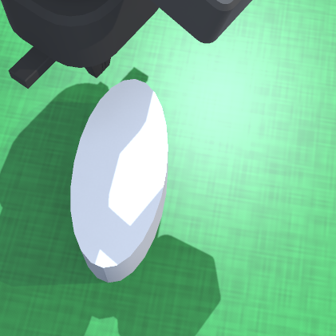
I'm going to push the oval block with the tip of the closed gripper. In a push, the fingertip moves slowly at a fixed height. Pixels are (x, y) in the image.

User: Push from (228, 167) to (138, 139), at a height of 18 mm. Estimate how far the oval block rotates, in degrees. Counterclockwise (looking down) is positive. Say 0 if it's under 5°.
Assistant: 23
